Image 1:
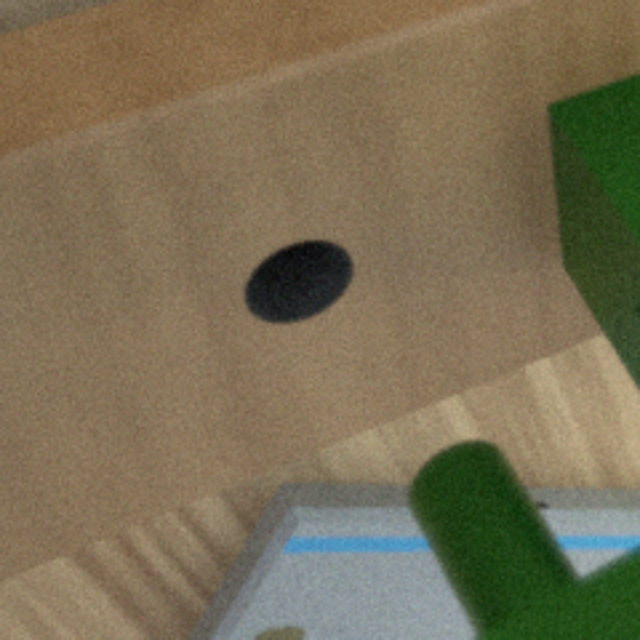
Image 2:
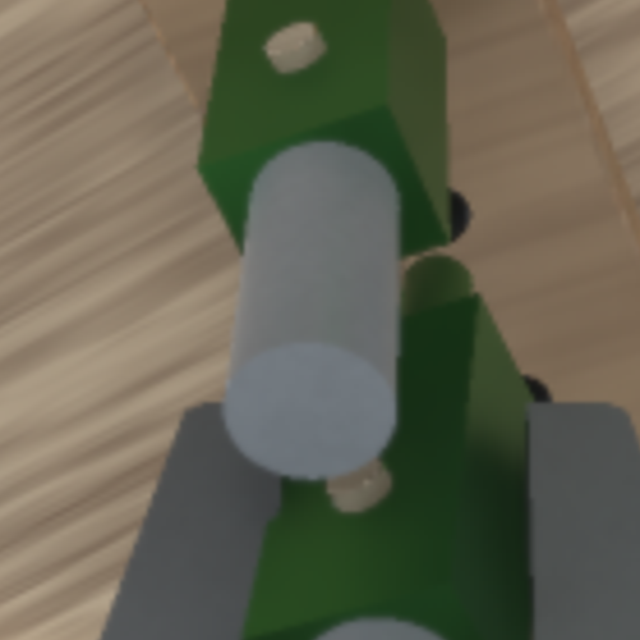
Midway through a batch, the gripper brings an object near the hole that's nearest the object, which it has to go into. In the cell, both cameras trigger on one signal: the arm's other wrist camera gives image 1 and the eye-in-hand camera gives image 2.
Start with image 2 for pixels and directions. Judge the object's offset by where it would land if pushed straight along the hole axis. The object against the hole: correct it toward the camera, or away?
away

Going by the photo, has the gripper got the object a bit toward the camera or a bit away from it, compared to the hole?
A bit toward the camera, 2.8 mm.

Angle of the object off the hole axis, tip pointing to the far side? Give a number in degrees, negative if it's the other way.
+1
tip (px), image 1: (456, 479)
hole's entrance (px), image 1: (299, 282)
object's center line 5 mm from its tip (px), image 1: (508, 571)
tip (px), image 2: (438, 282)
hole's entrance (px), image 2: (434, 216)
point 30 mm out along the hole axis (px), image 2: (438, 513)
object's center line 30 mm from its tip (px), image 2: (392, 622)
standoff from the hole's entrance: 1.19 cm
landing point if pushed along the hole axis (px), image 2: (436, 180)
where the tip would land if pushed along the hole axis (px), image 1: (359, 278)

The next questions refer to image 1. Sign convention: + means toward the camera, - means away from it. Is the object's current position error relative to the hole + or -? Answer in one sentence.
The error is -.
